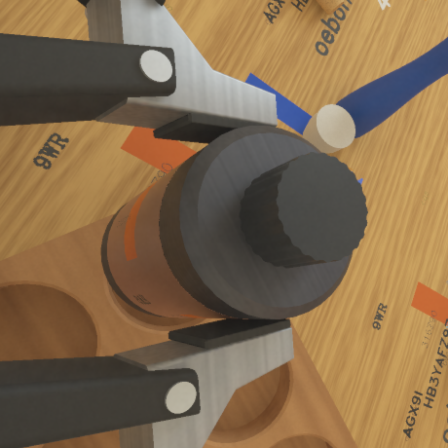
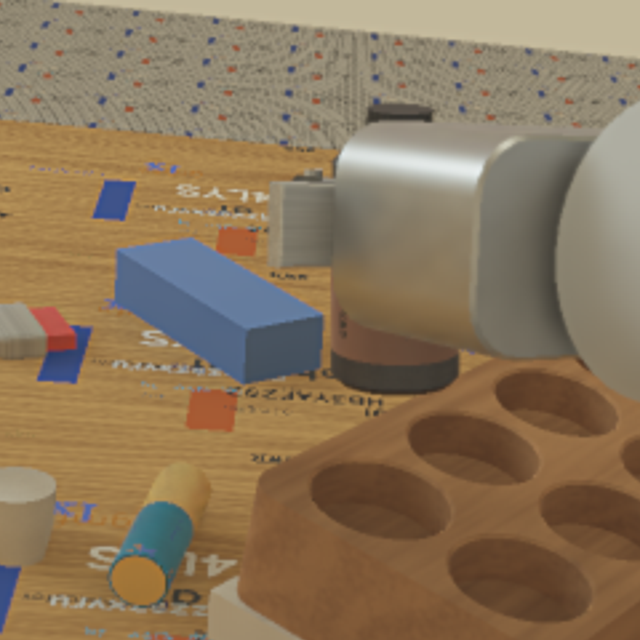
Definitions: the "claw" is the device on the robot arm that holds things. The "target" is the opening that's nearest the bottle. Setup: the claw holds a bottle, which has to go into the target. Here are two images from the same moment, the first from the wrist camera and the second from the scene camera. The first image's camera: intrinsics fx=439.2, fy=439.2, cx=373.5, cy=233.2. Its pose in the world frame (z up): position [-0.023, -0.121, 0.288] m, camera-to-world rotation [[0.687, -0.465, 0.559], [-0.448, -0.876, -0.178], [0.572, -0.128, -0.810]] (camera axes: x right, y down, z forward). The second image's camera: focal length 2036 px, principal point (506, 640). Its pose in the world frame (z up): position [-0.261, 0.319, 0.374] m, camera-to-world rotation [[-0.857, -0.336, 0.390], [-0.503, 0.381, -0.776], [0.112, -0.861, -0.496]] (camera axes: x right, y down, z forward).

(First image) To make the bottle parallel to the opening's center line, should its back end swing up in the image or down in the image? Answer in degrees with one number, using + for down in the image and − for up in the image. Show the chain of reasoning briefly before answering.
Leading end at (172, 253)
50 mm back along its center line: (258, 227)
If it were straight, that would be at (187, 246)
The difference has a component of 22.2 px up in the image
At about 5.41 px/mm, that's 22.2 / 5.41 = 4.1 mm
Its back end leans asin(4.1 / 50) = 5° that way, so its leading end points down in the image
Answer: 5

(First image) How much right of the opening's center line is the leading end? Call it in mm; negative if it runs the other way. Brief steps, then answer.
Leading end at (172, 253), opening at (173, 273)
Gap along the axis ≈ 40.5 mm
Pushed straight in, it lands at (166, 255)
Its miss has a component of 7.9 px left
Scale that way ≈ 3.07 px/mm
Offset = 7.9 / 3.07 = 2.6 mm
Answer: -2.6

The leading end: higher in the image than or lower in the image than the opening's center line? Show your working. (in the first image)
Leading end at (172, 253), opening at (173, 273)
Gap along the axis ≈ 40.5 mm
Pushed straight in, it lands at (166, 255)
Its miss has a component of 17.9 px up in the image
Scale that way ≈ 2.8 px/mm
Offset = 17.9 / 2.8 = 6.4 mm
Answer: higher

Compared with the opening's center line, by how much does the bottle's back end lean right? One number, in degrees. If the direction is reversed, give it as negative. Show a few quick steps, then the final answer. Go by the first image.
Leading end at (172, 253)
50 mm back along its center line: (258, 227)
If it were straight, that would be at (187, 246)
The difference has a component of 71.4 px right
At about 5.66 px/mm, that's 71.4 / 5.66 = 12.6 mm
Its back end leans asin(12.6 / 50) = 15° that way, so its leading end points left
Answer: 15
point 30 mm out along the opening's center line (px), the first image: (179, 275)
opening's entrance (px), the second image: (381, 497)
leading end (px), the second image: (394, 379)
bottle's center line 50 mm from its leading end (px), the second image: (398, 194)
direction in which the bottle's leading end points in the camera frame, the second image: [-0.04, 0.91, 0.41]
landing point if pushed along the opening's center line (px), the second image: (365, 503)

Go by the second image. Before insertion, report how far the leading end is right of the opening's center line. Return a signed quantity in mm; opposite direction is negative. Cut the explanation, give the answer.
-4.1

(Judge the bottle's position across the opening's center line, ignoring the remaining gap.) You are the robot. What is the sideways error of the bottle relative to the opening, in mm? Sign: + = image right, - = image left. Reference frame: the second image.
-4.1 mm
